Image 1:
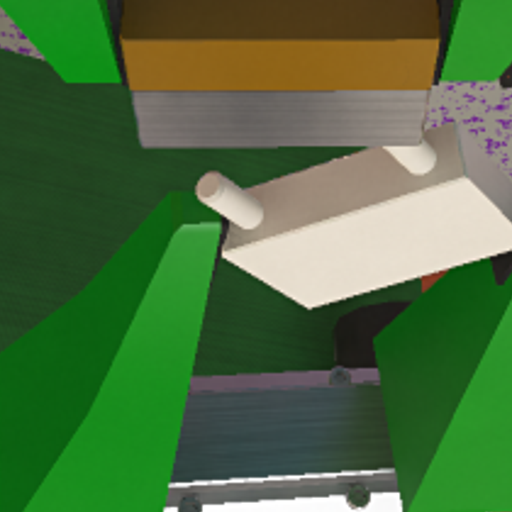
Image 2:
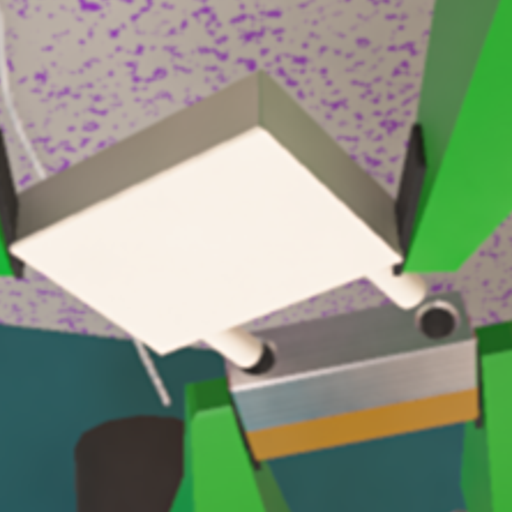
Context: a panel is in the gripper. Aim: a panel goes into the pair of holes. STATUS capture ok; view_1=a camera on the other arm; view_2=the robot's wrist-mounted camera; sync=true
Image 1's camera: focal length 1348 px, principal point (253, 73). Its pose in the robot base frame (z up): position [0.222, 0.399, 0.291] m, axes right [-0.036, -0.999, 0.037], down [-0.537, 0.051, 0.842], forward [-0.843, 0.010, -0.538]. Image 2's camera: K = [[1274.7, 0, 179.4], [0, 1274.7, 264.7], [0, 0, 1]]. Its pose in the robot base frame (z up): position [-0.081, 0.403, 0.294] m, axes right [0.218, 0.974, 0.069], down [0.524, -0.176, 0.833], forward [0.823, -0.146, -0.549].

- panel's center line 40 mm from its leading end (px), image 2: (141, 173)

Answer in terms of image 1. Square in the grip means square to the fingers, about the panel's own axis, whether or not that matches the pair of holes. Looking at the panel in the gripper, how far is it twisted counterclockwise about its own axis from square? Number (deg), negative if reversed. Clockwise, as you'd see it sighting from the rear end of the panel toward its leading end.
-1
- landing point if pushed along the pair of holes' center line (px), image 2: (334, 351)

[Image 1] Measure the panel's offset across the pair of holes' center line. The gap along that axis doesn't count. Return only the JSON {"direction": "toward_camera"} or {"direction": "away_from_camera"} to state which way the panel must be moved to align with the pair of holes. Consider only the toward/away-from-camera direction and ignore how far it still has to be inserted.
{"direction": "away_from_camera"}

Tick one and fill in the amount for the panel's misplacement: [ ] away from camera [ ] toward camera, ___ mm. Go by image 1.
Toward camera, 1.7 mm
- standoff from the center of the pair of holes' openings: 7.4 mm
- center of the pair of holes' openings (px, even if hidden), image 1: (280, 116)
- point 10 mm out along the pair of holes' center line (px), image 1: (280, 155)

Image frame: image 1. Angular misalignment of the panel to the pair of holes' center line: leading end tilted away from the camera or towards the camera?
towards

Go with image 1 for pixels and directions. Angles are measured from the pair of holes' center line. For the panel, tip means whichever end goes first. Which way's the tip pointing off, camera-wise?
Toward the camera.
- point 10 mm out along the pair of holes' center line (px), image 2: (339, 302)
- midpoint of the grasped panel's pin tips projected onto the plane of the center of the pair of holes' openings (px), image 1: (295, 128)
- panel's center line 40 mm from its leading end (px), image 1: (407, 246)
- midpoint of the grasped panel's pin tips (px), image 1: (295, 156)
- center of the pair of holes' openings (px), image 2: (346, 338)

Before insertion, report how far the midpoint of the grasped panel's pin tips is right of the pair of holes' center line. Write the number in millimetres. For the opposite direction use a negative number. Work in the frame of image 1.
+2.0

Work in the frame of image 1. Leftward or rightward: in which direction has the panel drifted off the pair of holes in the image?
Rightward

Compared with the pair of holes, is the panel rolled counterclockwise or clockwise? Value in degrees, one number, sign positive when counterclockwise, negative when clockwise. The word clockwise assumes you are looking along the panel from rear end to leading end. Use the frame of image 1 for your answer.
-7
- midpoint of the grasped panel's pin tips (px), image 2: (329, 325)
